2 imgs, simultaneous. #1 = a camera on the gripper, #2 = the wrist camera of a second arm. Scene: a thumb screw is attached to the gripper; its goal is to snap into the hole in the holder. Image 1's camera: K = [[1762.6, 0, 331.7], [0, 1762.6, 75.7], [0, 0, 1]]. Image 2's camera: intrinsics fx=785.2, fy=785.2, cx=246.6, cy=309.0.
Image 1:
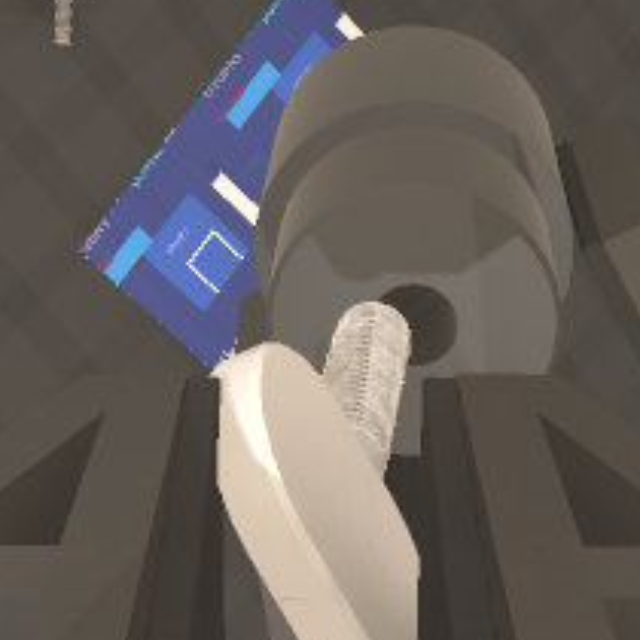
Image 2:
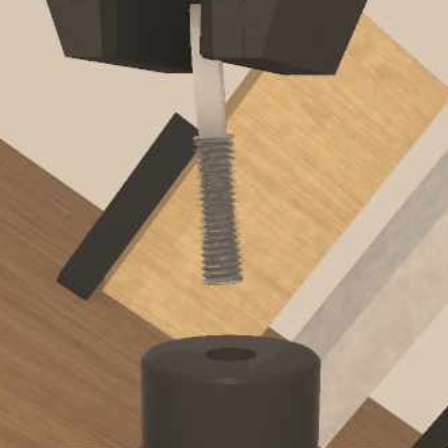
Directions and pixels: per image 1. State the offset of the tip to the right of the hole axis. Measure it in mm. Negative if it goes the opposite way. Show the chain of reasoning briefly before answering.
Tip at (373, 335), hole at (413, 325)
Gap along the axis ≈ 6.2 mm
Pushed straight in, it lands at (376, 287)
Its miss has a component of 38.4 px to the left
Scale that way ≈ 18.18 px/mm
Offset = 38.4 / 18.18 = 2.1 mm
=> -2.1
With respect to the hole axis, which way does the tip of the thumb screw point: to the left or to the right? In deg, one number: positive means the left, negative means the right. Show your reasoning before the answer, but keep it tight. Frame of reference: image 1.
Tip at (373, 335)
20 mm back along its center line: (323, 540)
If it were straight, that would be at (363, 545)
The difference has a component of 40.0 px to the left
At about 24.56 px/mm, that's 40.0 / 24.56 = 1.6 mm
Its rear end leans asin(1.6 / 20) = 5° that way, so its tip points to the right
=> -5
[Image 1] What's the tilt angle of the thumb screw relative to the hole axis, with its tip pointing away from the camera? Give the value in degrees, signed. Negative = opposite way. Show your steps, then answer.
If it were straight, the thumb screw would be seen about 25° from end-on
It's seen about 25° from end-on
Its rear end leans 25 - 25 = 0°
=> 0
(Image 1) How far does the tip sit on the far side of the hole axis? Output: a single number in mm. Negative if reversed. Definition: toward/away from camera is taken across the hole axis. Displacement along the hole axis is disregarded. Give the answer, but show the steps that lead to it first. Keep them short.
Image 1: tip at (373, 335), hole at (413, 325)
Image 2: tip at (223, 282), hole at (230, 354)
Let g be the gap along the axis, d the offset away from image 1's camera, and s the offset to the right in image 1
s ≈ -2.1 mm
In image 1 it looks 0.5 mm out along the axis: 0.42 g + 0.91 d + 0.02 s = 0.5
In image 2 it looks 6.7 mm out along the axis: 0.97 g - 0.22 d - 0.12 s = 6.7
Solving: g = 6.1 mm, d = -2.2 mm
=> -2.2
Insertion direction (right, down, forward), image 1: [0.04, -0.29, 0.96]
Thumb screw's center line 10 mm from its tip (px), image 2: (216, 174)
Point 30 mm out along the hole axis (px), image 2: (233, 8)
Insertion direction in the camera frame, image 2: [-0.01, 0.98, 0.19]
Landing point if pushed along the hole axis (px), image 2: (222, 346)
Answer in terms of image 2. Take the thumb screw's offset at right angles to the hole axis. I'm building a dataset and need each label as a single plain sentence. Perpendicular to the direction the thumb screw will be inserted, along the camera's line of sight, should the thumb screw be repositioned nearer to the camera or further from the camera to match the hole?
It should be repositioned nearer to the camera.
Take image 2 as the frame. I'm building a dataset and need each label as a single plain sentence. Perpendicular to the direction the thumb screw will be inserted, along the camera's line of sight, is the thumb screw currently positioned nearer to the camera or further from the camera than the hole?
It is positioned further from the camera.
